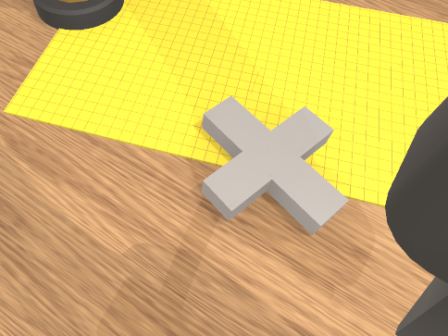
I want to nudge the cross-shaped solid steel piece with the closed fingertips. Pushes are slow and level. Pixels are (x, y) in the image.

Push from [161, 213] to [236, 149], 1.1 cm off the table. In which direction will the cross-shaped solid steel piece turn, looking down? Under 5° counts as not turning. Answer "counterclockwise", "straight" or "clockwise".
clockwise
